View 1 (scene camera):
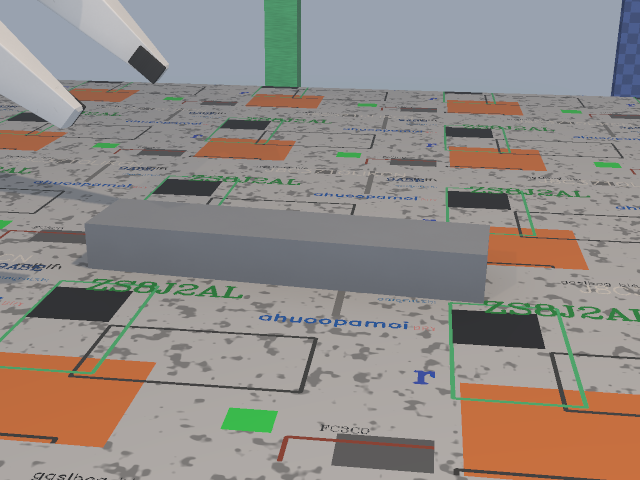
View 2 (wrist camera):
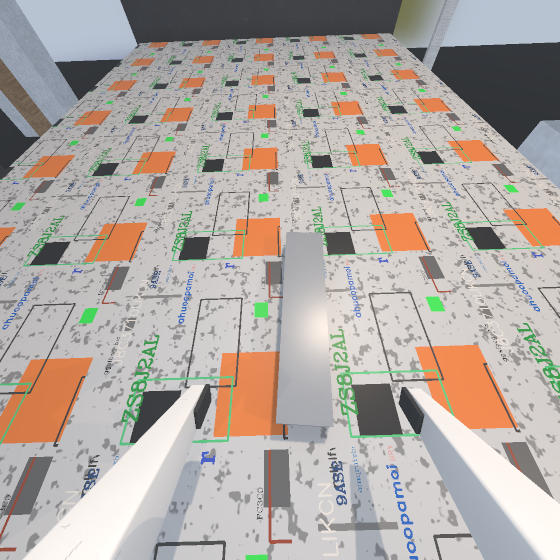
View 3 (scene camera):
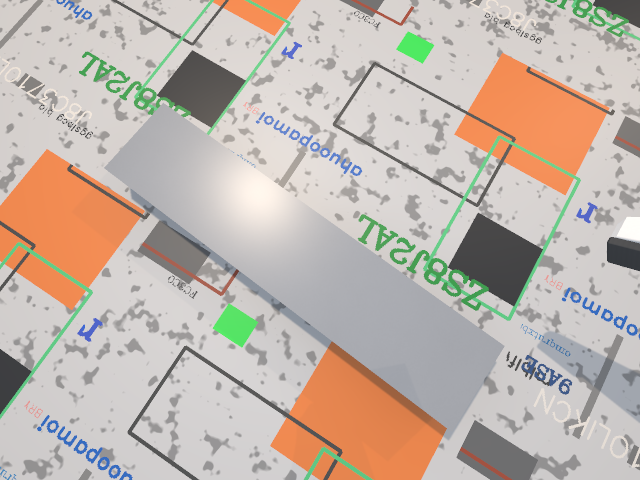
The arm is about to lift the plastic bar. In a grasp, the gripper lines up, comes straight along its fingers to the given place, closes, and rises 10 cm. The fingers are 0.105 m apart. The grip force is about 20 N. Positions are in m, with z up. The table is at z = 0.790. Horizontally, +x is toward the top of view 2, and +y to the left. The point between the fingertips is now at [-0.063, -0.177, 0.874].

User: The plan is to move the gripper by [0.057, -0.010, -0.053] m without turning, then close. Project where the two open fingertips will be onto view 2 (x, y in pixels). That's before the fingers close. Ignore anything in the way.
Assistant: [248, 329] and [367, 330]

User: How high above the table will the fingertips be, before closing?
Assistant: 0.031 m

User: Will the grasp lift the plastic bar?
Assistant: No

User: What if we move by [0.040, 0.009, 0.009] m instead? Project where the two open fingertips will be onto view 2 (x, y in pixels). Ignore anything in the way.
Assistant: [203, 319] and [372, 320]

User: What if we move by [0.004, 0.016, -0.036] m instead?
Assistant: [203, 392] and [352, 394]

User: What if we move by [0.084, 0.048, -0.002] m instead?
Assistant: [167, 272] and [304, 272]

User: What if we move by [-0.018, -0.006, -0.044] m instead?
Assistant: [233, 430] and [389, 433]
